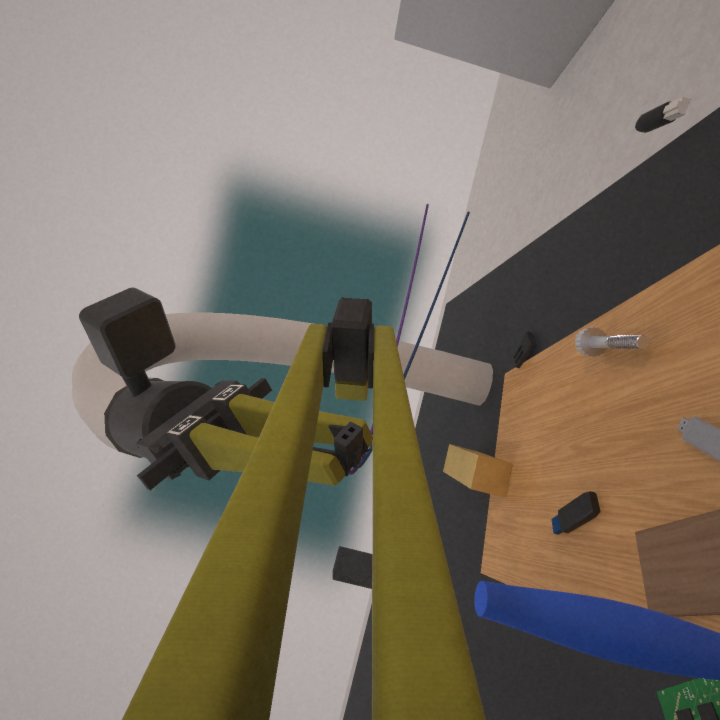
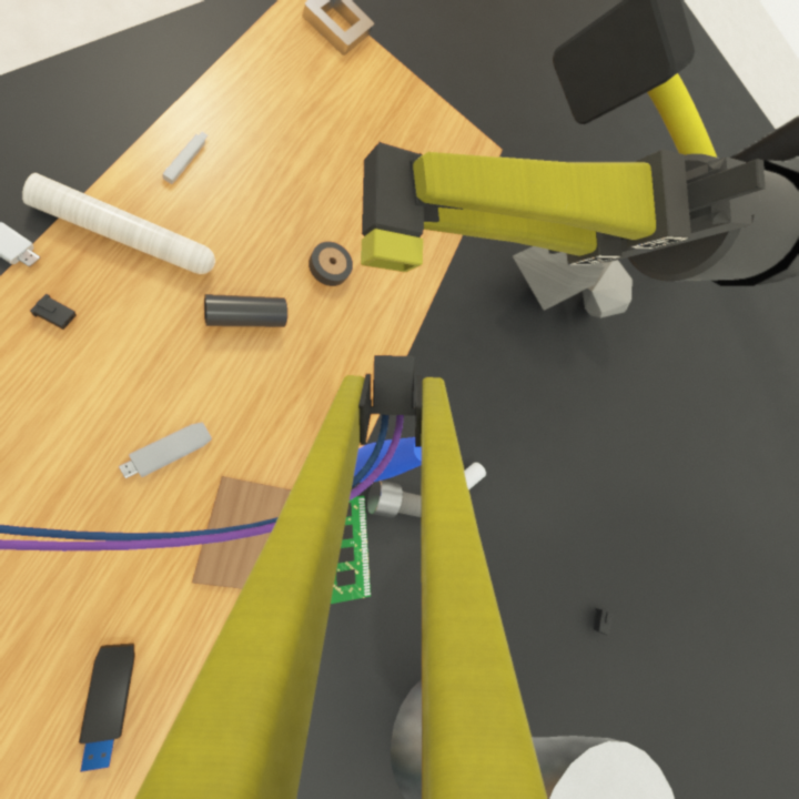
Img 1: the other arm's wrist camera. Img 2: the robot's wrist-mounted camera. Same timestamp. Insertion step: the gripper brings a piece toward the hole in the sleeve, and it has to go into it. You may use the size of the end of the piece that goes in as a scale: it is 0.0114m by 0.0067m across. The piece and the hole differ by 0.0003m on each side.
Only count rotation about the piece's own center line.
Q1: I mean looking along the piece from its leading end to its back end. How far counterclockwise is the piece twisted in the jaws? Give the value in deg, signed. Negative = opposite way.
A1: 0

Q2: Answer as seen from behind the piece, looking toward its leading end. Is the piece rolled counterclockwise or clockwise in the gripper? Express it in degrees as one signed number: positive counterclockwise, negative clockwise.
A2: 0
